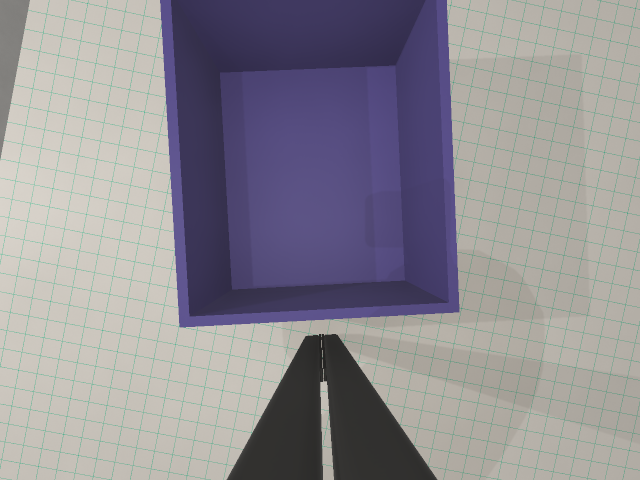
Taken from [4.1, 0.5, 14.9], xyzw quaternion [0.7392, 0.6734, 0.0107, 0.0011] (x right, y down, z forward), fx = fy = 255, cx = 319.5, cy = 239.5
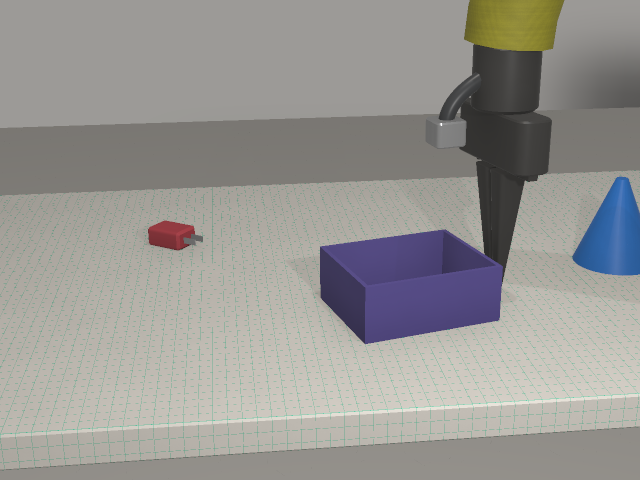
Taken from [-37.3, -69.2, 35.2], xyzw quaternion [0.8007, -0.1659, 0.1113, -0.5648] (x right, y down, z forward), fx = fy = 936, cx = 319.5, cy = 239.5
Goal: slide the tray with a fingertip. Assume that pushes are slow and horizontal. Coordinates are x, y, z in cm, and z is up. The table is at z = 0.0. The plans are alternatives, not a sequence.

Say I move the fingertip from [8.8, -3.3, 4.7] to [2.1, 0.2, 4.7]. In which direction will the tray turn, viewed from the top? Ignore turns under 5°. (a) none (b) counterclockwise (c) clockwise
a

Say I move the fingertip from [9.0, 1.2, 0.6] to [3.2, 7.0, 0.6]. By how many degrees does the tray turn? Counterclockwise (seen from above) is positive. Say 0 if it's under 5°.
31

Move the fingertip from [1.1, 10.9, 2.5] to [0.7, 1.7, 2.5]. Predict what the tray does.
It slides along with almost no turn.

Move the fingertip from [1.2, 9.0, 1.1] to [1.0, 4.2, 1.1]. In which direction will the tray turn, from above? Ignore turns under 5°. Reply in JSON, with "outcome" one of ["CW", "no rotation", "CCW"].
{"outcome": "no rotation"}

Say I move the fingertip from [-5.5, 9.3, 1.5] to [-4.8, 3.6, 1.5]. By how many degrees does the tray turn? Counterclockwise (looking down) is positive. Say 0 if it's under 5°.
19

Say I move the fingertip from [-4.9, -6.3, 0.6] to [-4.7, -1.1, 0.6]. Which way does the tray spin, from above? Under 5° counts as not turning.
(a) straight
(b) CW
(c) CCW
b

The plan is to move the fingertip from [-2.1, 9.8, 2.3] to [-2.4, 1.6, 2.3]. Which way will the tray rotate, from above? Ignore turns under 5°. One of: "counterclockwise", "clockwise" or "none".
counterclockwise

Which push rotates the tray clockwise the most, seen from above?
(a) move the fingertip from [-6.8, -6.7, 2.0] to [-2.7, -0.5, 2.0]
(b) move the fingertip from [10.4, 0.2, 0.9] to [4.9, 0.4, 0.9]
(a)

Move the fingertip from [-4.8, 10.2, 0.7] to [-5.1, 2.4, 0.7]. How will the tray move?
It slides, and turns counterclockwise by about 25° (seen from above).

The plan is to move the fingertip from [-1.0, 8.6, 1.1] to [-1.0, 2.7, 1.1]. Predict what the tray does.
It slides, and turns counterclockwise by about 10° (seen from above).

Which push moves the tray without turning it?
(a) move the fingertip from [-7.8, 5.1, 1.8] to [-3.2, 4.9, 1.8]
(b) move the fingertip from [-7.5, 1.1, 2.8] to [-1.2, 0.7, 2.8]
(b)

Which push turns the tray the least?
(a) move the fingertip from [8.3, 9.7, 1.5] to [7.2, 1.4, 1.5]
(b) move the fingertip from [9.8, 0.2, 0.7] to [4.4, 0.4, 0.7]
(b)
